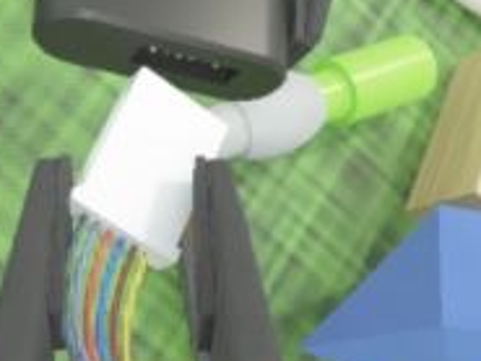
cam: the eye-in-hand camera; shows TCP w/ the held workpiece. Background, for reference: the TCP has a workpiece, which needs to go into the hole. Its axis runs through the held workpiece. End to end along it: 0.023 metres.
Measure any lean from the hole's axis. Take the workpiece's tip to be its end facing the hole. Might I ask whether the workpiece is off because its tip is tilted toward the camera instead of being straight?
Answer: No

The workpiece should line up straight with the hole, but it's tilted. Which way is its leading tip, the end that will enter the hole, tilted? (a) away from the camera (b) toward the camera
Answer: a

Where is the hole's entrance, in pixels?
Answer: [185, 66]

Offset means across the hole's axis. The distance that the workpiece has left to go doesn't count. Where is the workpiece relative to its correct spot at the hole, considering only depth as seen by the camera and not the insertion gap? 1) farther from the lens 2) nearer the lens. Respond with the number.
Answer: 1

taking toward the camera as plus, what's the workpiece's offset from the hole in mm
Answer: -2 mm

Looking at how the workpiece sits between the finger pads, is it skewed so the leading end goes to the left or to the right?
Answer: right

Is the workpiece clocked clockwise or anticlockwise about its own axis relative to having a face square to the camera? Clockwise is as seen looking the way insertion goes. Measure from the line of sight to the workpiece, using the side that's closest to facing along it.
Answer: clockwise

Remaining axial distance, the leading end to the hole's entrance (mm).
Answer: 5 mm

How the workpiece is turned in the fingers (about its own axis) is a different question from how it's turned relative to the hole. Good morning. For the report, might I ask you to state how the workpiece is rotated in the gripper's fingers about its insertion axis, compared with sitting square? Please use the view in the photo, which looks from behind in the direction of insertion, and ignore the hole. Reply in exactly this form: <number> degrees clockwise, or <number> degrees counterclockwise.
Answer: 29 degrees clockwise

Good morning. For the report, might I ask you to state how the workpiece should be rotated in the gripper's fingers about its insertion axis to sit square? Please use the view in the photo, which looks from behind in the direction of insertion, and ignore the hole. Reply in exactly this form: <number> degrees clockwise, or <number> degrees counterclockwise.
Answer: 29 degrees counterclockwise

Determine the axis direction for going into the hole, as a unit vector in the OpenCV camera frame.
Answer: [0.06, -0.92, 0.38]

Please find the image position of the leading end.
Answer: [178, 101]

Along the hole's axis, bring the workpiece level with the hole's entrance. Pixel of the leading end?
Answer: [180, 71]

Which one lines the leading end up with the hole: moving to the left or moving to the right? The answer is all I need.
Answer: right

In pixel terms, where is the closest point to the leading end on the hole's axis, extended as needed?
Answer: [183, 96]

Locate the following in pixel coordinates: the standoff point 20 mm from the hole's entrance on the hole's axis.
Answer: [180, 195]

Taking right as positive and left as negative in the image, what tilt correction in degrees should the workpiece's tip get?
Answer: -19°

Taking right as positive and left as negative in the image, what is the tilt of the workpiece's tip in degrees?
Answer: 19°

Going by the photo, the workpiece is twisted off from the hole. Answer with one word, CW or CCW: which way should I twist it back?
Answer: CCW

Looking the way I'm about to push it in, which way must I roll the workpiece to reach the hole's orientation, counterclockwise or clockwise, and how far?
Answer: Counterclockwise, 6°.
